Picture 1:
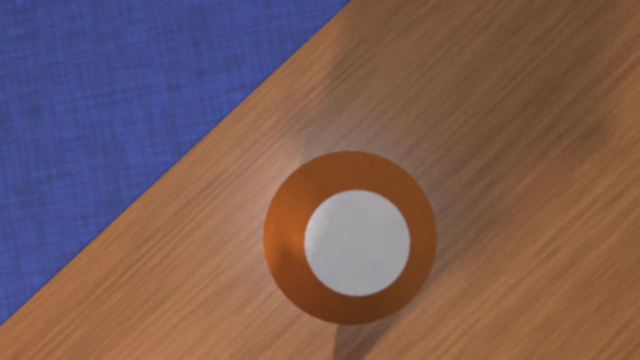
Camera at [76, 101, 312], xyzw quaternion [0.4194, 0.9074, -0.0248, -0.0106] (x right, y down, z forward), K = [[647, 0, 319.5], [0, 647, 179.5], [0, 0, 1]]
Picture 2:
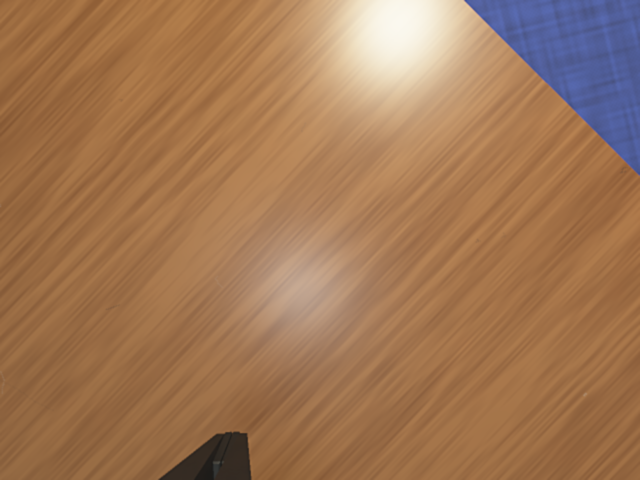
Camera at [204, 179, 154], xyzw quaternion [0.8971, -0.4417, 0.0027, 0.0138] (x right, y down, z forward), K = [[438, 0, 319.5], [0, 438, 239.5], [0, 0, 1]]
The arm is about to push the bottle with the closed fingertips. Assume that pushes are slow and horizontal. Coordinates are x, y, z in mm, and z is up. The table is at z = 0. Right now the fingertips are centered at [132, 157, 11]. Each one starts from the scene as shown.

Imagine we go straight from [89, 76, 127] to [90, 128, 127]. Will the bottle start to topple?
Yes

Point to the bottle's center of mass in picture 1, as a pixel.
[345, 233]

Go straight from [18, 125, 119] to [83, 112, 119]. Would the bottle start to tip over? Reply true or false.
true
